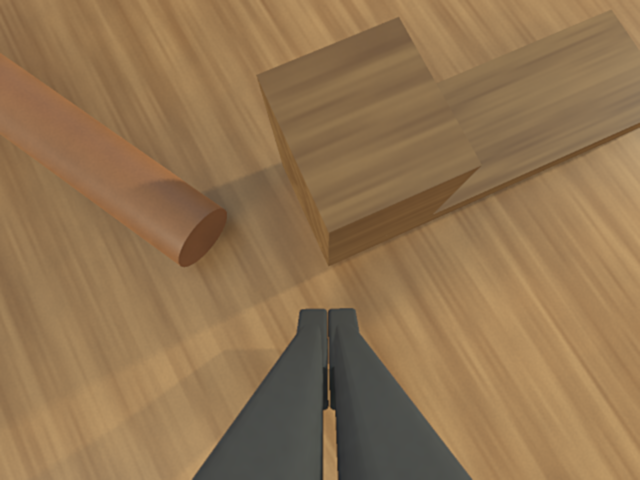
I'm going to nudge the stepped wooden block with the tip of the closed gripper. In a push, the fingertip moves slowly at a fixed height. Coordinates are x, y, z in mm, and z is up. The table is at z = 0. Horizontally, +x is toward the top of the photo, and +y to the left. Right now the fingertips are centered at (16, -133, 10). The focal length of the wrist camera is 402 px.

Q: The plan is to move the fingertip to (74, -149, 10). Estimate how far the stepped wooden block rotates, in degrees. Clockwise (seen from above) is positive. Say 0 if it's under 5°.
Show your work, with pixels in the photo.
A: The push goes from (327, 326) to (366, 179).
In the photo, it goes mostly up.
The center of mass is at (425, 144). Projected to the push's height, it's at (417, 159).
The push's line passes left of the center of mass.
Pushing up, left of the center of mass, turns it clockwise.
Answer: 20

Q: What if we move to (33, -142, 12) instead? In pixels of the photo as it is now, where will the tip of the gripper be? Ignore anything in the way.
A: (349, 280)
